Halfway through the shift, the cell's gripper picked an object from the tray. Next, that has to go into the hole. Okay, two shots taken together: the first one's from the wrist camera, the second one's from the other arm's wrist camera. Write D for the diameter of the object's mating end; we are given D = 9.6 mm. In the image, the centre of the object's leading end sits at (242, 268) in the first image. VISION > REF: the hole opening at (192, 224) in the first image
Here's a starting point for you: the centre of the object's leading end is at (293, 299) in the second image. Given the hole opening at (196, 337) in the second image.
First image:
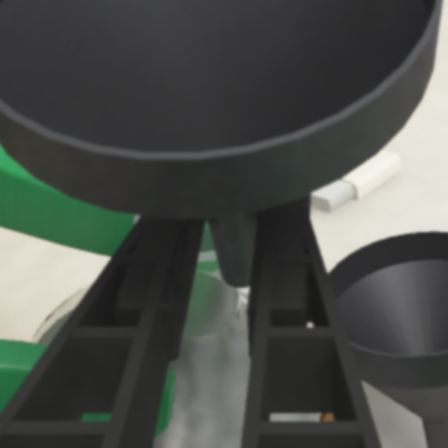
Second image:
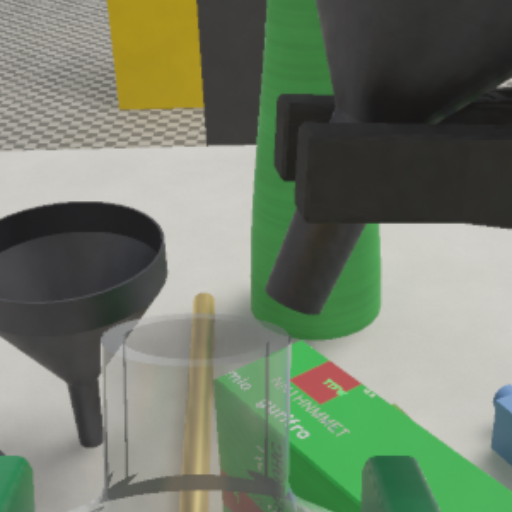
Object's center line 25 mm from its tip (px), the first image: (230, 184)
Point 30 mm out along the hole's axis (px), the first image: (208, 83)
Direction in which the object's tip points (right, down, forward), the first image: [0.00, 0.69, 0.73]
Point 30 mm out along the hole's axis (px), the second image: (194, 68)
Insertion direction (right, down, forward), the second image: [0.00, 0.98, 0.21]
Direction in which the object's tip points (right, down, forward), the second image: [-0.37, 0.88, 0.31]
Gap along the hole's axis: 1.6 mm
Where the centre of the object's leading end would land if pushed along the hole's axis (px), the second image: (292, 312)
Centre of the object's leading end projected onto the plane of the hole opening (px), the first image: (241, 275)
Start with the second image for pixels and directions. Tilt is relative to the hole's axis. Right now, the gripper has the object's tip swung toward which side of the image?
Left
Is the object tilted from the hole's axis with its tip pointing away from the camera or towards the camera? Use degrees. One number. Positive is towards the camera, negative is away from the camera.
-6
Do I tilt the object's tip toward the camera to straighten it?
Yes.
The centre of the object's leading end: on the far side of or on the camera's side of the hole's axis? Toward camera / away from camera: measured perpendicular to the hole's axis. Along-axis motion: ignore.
Far side
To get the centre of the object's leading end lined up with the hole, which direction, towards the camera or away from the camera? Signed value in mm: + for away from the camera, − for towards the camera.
-11.8
